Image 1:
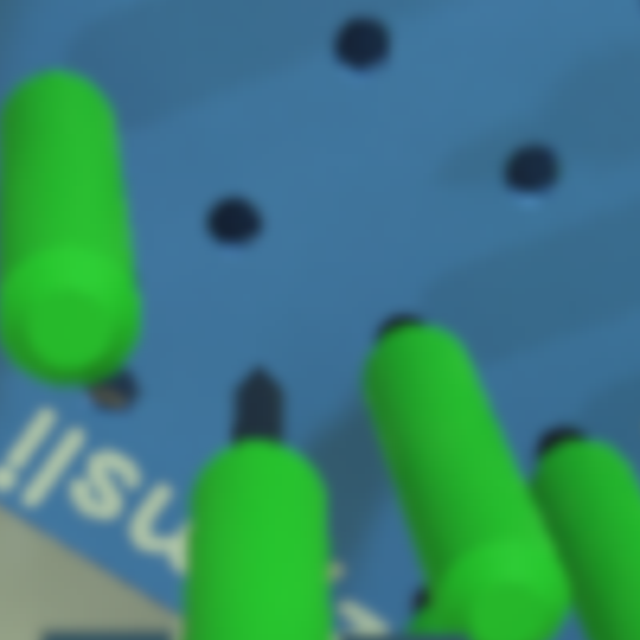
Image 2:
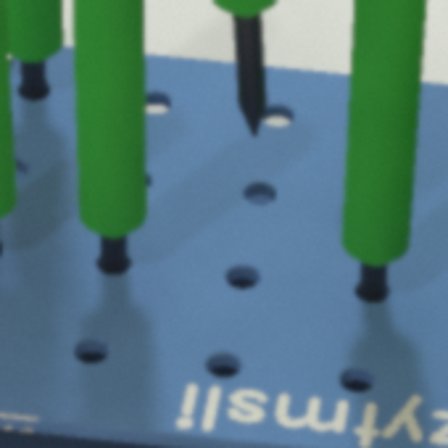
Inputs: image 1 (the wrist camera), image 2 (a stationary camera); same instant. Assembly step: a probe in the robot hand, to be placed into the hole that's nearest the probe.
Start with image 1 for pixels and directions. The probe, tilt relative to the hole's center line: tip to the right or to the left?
right

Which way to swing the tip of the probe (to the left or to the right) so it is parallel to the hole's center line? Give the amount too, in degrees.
left, 5°

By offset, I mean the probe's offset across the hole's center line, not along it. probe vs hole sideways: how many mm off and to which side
0.8 mm, left

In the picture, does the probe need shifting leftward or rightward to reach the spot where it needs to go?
It needs shifting rightward.

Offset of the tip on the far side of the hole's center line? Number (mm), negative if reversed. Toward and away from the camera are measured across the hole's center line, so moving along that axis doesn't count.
2.6

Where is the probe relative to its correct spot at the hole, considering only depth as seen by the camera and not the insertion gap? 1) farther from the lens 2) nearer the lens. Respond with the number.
1
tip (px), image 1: [258, 368]
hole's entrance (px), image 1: [234, 225]
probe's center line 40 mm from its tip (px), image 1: [256, 618]
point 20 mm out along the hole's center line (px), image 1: [254, 306]
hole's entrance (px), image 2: [242, 276]
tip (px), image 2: [254, 136]
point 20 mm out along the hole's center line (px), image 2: [245, 160]
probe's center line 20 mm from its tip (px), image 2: [247, 14]
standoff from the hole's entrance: 25.9 mm
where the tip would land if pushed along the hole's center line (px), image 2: [251, 288]
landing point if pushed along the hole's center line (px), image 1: [232, 257]
